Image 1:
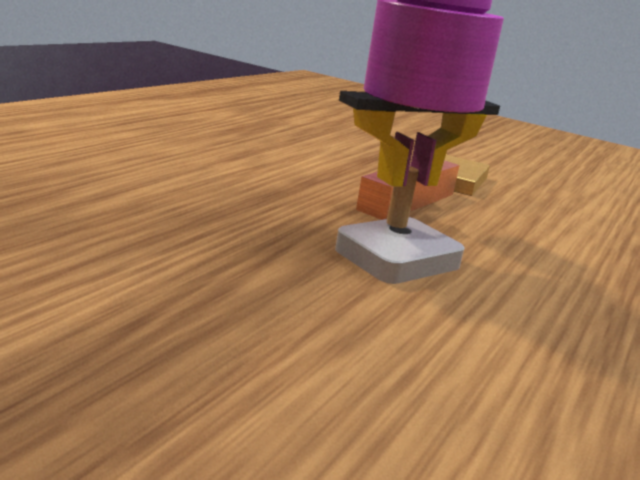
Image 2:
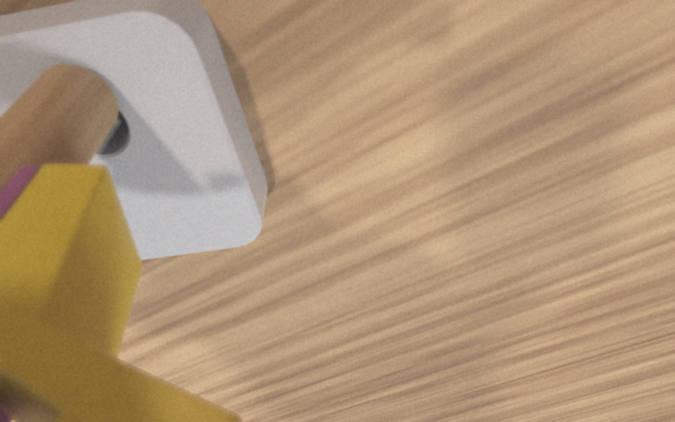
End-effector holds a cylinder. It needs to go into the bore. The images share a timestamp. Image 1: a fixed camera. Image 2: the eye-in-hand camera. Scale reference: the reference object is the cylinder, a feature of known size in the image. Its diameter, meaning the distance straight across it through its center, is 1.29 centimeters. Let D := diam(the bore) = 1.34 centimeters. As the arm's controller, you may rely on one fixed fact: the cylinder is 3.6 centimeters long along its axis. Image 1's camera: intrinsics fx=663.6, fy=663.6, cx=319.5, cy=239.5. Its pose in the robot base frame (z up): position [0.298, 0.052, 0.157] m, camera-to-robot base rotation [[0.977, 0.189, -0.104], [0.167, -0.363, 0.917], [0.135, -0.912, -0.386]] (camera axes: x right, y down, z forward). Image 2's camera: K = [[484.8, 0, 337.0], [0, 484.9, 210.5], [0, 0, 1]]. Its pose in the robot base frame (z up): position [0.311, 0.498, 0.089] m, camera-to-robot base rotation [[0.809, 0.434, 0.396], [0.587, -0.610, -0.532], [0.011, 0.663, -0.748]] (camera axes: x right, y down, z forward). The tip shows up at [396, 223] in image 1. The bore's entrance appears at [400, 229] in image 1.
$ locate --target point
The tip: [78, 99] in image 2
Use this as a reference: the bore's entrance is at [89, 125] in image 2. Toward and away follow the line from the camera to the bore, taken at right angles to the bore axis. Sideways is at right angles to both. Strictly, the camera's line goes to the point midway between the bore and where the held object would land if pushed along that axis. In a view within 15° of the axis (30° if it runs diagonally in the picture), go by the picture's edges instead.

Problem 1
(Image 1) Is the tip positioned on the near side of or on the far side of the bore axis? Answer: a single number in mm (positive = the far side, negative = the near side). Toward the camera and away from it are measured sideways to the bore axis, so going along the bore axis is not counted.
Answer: 5.3
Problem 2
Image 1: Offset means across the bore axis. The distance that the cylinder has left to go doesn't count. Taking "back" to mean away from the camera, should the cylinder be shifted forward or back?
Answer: forward
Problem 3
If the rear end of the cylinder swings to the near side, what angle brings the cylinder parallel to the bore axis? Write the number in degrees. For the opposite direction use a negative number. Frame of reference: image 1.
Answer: 0
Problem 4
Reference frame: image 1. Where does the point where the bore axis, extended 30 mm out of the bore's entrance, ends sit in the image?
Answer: [409, 183]
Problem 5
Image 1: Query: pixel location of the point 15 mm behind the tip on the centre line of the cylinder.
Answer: [401, 201]
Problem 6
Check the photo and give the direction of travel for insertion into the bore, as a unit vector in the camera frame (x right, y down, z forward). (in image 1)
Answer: [-0.14, 0.91, 0.39]
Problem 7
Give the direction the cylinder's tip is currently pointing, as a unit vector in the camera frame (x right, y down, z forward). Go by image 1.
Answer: [-0.15, 0.91, 0.39]
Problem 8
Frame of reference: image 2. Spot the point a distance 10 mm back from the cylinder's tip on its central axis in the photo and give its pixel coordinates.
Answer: [54, 131]
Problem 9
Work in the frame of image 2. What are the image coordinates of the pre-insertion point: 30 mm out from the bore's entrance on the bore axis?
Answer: [6, 244]
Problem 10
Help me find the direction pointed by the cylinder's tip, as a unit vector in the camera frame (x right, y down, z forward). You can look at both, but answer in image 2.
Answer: [-0.02, -0.67, 0.74]
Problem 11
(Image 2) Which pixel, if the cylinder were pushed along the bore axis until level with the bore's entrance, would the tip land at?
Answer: [81, 95]
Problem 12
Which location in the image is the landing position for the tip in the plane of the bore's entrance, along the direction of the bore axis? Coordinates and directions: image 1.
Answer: [396, 225]
